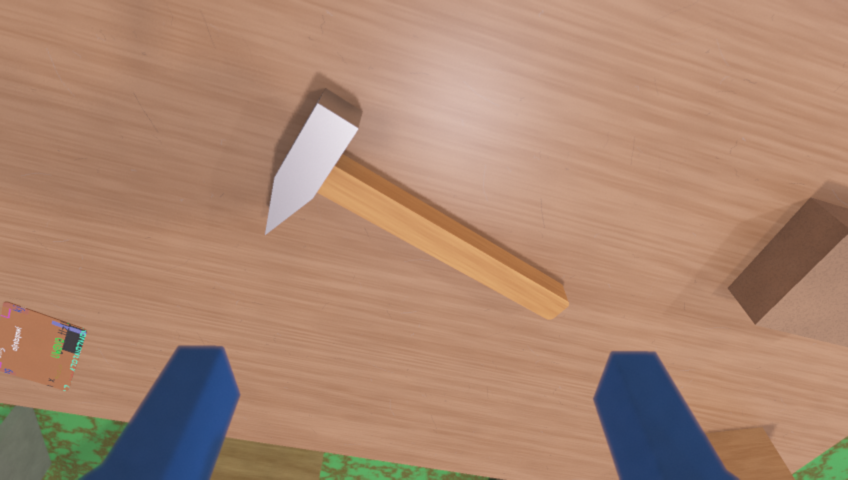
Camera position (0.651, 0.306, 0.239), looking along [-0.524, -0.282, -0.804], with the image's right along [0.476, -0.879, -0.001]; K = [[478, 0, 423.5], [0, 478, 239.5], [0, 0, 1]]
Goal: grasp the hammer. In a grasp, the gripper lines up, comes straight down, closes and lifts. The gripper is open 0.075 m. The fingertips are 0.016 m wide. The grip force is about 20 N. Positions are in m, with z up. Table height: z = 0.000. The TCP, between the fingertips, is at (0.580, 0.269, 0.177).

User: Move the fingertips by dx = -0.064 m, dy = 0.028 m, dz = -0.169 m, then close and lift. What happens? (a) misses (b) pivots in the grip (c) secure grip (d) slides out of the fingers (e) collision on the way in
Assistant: c

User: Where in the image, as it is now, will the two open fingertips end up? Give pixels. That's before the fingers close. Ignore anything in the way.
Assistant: (249, 167) and (388, 169)
